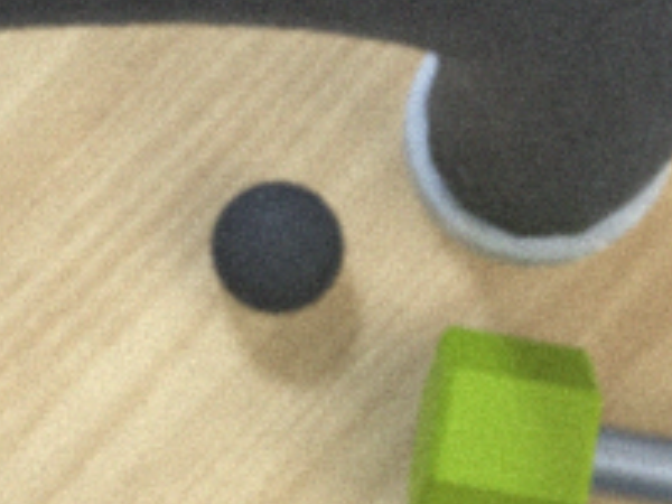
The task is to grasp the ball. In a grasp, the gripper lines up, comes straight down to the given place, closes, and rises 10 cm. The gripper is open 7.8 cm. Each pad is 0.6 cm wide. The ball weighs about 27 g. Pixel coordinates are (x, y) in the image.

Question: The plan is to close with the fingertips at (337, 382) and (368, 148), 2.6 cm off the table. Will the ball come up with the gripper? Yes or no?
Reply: No
